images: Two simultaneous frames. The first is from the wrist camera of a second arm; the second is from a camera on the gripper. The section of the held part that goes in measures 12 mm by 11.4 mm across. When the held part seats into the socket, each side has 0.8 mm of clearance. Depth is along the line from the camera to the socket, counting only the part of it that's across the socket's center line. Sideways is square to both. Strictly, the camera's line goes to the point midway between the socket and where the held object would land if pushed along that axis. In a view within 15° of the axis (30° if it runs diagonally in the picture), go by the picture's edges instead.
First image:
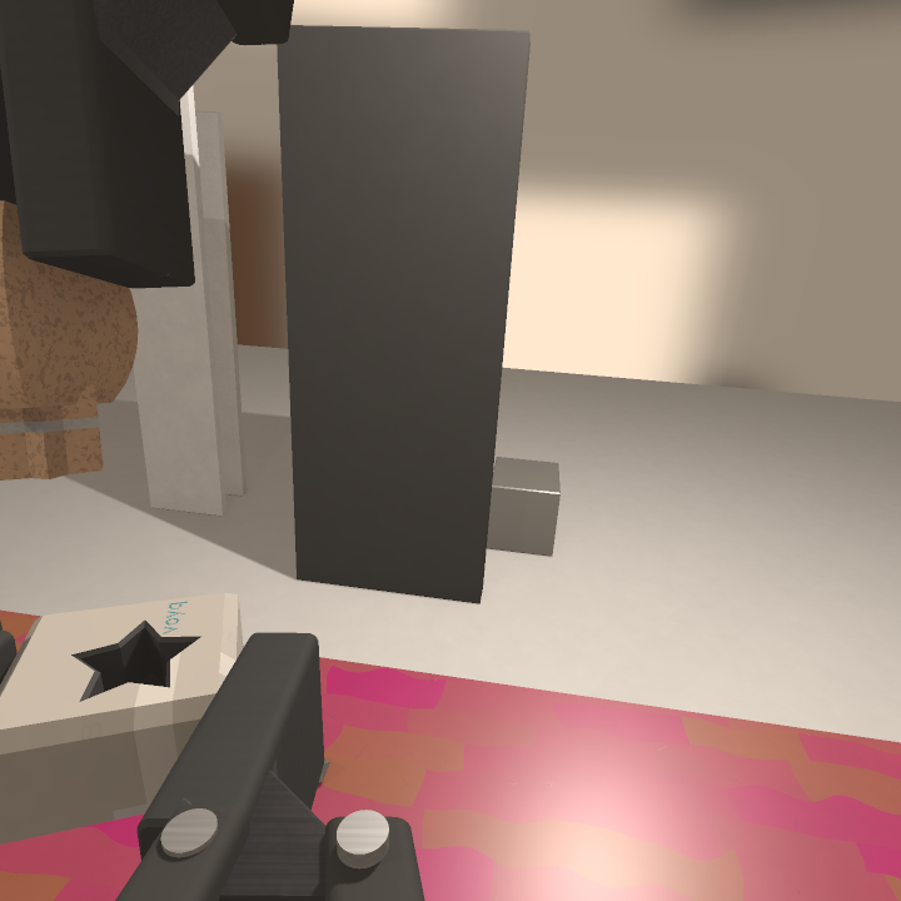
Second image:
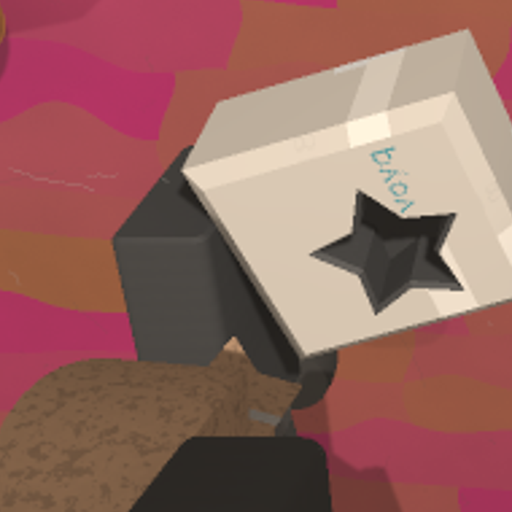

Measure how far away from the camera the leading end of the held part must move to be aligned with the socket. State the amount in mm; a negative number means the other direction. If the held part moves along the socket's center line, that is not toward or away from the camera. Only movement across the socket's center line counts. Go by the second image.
0
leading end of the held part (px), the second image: (236, 397)
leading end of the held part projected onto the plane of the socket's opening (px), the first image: (84, 637)
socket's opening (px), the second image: (392, 253)
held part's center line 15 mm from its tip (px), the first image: (37, 358)
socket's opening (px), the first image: (135, 657)
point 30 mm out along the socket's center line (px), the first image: (100, 458)
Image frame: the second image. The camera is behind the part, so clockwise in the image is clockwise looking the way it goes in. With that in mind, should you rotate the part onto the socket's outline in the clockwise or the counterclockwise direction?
Rotate it in the counterclockwise direction.
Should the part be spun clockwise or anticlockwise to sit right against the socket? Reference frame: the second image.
anticlockwise
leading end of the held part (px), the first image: (51, 474)
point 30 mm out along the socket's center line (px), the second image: (339, 458)
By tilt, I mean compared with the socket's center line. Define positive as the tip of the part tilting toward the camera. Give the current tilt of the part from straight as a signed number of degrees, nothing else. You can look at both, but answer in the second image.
-11
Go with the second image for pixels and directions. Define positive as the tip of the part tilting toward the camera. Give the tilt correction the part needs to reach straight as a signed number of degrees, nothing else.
11
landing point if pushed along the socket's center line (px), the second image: (300, 227)
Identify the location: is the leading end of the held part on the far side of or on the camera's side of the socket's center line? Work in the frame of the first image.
far side
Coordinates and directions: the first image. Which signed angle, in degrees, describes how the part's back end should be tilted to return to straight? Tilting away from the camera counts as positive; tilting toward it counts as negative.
-14°
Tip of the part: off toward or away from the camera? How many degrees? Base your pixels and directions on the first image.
Toward, 14°
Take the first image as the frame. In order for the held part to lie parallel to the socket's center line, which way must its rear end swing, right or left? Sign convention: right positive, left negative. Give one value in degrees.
-4
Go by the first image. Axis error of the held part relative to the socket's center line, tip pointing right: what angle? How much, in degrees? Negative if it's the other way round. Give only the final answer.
-4
